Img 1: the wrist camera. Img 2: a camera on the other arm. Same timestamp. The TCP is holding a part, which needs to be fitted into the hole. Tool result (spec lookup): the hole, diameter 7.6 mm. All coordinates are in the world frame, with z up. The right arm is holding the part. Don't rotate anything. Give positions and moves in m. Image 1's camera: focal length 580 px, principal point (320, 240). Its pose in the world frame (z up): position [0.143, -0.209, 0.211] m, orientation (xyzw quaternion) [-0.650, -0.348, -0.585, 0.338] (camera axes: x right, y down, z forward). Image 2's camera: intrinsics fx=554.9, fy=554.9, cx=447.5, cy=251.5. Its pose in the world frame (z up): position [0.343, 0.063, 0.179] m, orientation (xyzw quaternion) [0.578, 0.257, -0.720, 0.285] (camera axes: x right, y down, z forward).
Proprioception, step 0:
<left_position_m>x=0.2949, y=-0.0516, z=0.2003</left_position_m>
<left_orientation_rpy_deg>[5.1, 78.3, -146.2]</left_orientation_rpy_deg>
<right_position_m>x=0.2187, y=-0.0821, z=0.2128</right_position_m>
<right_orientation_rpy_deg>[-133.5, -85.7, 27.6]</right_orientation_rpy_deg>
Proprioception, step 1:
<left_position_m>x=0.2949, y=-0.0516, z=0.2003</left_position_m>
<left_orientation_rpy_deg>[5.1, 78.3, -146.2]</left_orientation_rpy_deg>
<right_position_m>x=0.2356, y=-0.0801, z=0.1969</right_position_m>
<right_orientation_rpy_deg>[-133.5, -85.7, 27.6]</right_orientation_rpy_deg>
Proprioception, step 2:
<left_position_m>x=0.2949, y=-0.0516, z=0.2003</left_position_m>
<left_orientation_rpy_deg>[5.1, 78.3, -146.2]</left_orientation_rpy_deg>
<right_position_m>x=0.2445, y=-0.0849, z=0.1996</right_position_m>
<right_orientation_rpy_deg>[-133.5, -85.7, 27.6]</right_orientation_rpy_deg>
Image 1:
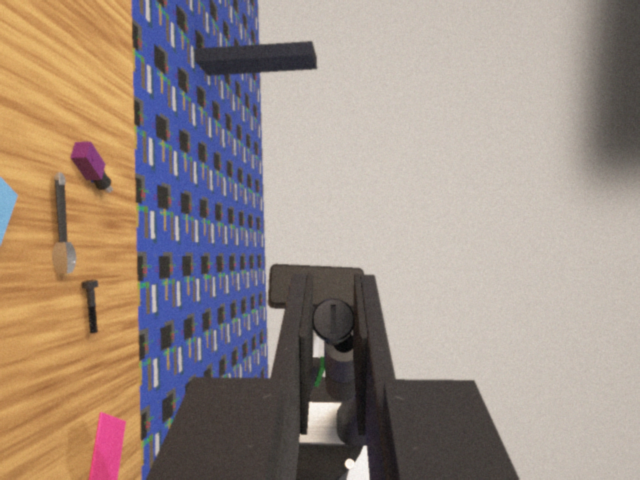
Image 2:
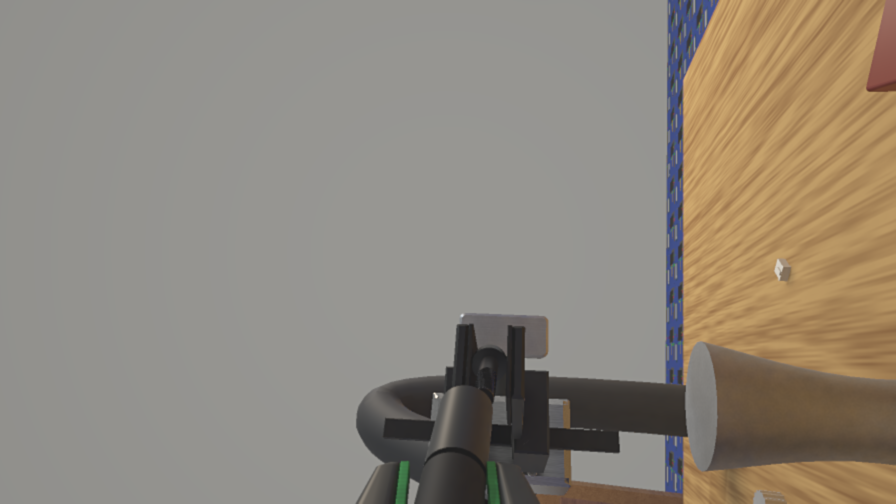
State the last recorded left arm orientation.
[5.1, 78.3, -146.2]
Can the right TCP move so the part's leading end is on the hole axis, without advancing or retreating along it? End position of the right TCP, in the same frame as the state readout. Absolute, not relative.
x=0.2446, y=-0.0846, z=0.2034
